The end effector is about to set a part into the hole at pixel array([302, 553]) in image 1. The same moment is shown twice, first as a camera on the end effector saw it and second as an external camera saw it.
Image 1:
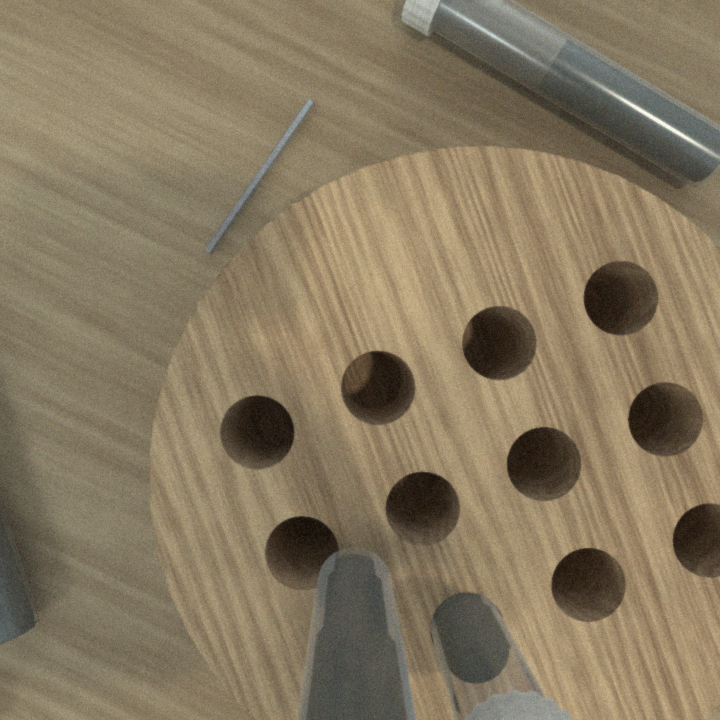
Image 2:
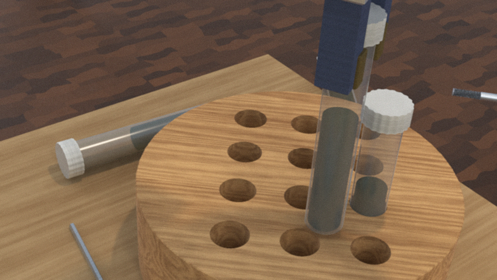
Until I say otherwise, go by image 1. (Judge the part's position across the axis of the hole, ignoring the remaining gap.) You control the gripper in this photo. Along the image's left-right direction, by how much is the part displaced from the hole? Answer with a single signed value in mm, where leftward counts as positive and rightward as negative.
-13.8 mm
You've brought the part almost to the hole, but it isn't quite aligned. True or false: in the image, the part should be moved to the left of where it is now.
True
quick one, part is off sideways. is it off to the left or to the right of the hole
to the right
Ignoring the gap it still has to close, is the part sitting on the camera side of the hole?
No
